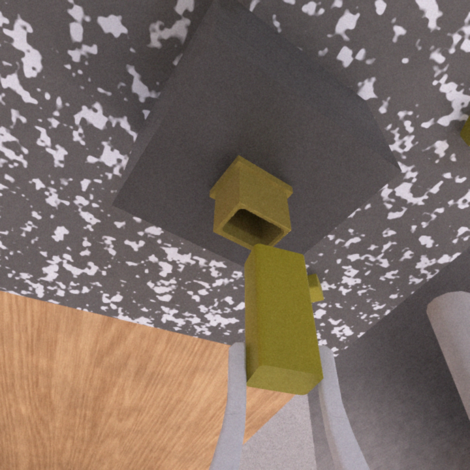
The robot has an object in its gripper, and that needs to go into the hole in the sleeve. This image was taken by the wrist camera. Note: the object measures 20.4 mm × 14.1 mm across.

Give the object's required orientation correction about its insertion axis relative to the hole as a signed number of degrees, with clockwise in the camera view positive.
16°

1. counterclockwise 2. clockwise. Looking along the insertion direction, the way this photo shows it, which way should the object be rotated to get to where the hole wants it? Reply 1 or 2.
2

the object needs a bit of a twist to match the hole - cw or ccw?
cw

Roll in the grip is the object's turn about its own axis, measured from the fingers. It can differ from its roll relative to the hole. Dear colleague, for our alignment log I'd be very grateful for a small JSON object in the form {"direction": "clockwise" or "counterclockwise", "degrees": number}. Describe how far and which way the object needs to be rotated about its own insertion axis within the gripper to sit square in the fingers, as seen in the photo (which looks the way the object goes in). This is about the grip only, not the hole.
{"direction": "counterclockwise", "degrees": 16}

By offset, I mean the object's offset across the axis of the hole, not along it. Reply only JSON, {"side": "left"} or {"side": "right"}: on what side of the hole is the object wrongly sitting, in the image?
{"side": "right"}

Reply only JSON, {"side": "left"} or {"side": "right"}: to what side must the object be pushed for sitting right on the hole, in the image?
{"side": "left"}

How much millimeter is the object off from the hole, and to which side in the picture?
7.8 mm to the right

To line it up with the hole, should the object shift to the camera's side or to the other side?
the camera's side

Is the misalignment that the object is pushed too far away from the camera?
Yes
